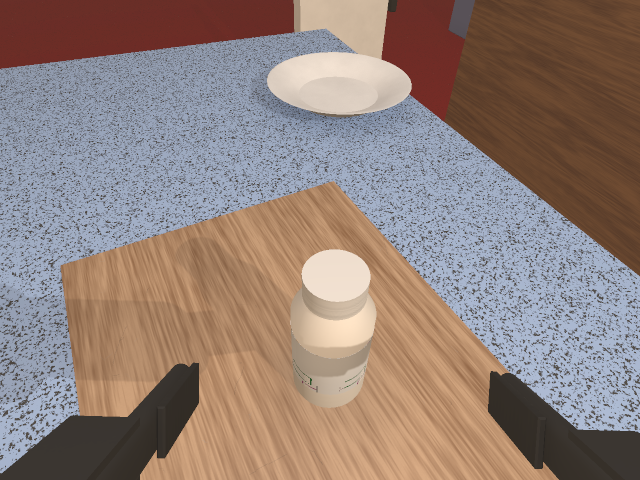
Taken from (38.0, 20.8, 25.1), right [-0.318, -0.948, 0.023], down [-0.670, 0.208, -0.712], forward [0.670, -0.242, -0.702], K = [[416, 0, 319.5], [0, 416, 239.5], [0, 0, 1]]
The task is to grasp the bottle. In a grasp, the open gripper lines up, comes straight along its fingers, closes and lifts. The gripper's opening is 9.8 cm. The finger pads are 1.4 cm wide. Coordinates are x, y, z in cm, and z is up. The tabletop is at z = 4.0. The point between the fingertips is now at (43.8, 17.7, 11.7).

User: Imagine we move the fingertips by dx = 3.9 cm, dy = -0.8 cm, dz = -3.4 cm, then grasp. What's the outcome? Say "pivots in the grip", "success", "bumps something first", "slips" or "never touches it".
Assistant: success
